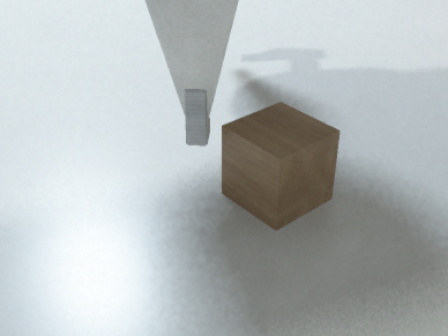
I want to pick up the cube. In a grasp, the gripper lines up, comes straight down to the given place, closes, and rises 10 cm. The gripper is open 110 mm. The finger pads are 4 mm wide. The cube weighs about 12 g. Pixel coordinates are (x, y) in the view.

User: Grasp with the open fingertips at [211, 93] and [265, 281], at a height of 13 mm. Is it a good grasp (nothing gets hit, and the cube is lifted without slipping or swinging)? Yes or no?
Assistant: No
